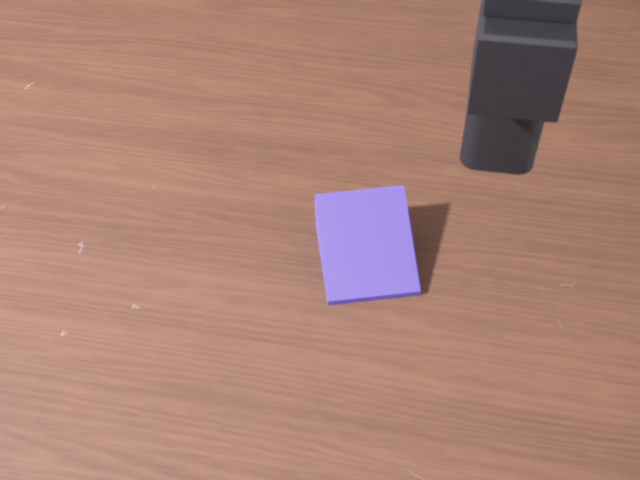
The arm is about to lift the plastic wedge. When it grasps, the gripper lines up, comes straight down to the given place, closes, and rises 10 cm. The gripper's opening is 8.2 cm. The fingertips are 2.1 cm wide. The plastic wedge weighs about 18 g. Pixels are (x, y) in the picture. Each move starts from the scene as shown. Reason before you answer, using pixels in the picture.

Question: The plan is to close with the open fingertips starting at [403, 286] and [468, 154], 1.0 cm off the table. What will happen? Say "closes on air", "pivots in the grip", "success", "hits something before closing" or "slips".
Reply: Way in: clear.
The fingers overlap it by 0.6 cm from their tips.
They meet a corner or a slope.
That's too steep for friction to hold.
Answer: slips

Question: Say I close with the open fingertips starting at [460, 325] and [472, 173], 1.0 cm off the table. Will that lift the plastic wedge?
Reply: Way in: clear.
Between the pads: nothing. They close 1.2 cm to the side of it.
Answer: No
